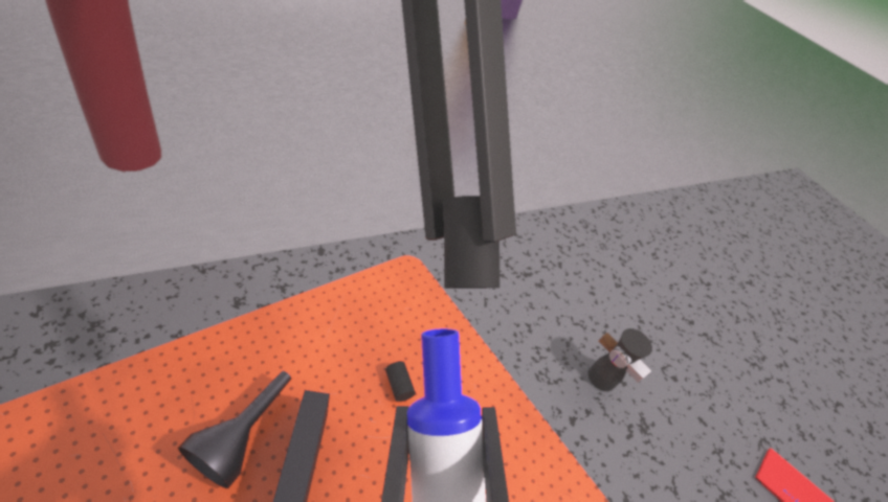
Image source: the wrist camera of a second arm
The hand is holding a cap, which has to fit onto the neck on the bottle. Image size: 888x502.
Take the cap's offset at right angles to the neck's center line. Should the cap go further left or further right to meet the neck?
left

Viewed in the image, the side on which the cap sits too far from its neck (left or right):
Right

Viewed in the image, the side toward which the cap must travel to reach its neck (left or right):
Left

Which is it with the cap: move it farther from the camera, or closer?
Move it closer to the camera, 10.6 mm.

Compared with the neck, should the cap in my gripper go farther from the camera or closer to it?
It should go closer to the camera.

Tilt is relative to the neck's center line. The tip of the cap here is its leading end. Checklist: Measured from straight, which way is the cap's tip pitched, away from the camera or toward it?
The tip is pitched 8° toward the camera.

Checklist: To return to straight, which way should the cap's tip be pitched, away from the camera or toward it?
The tip should be pitched 8° away from the camera.

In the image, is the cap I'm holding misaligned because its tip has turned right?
No

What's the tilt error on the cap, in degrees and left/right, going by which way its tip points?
3° left

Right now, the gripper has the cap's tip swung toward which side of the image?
Left
